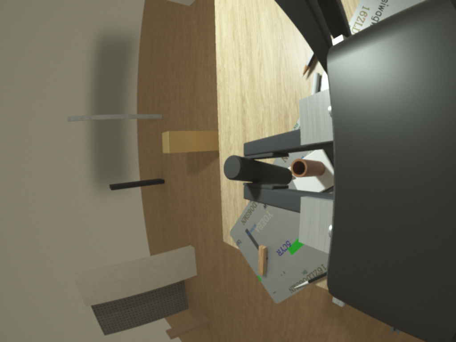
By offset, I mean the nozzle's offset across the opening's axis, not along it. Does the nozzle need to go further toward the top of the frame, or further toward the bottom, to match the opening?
Further toward the top
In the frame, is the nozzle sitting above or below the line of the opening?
Below
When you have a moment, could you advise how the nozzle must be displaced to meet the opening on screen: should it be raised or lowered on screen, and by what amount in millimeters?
Raised, 9 mm
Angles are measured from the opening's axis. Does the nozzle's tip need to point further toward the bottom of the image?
No
